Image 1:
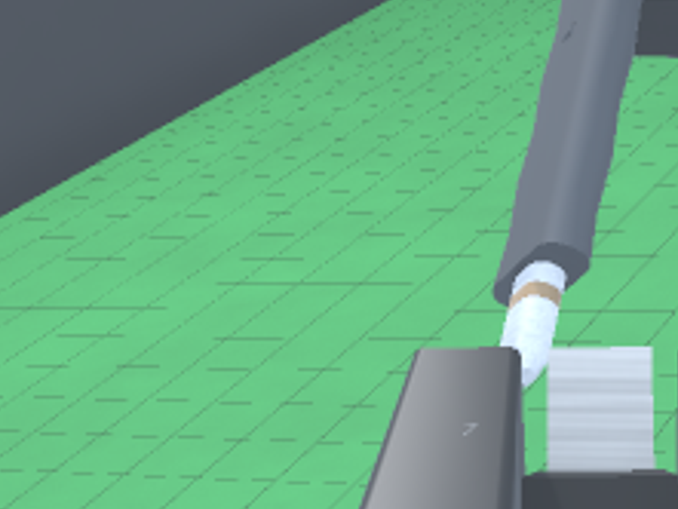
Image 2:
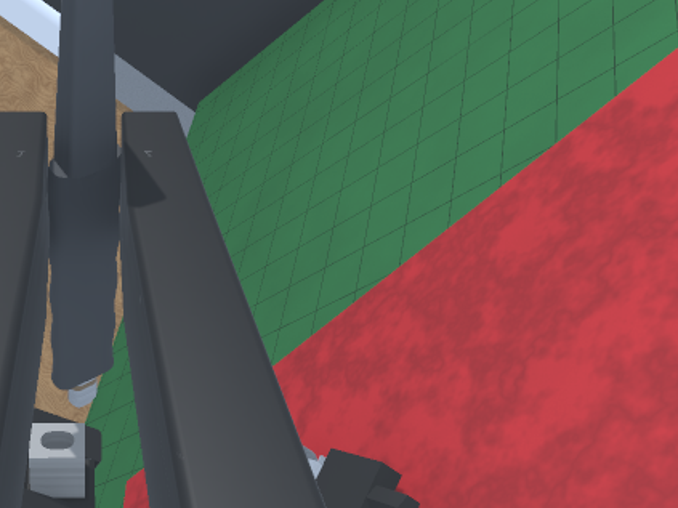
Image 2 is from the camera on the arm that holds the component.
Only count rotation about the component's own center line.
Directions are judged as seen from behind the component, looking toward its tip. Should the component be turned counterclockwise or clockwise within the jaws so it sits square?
clockwise
